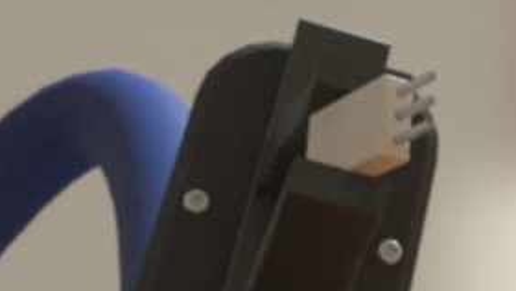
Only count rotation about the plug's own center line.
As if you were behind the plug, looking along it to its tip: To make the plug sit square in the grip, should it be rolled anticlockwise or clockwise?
Anticlockwise

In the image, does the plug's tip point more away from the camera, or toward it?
Toward
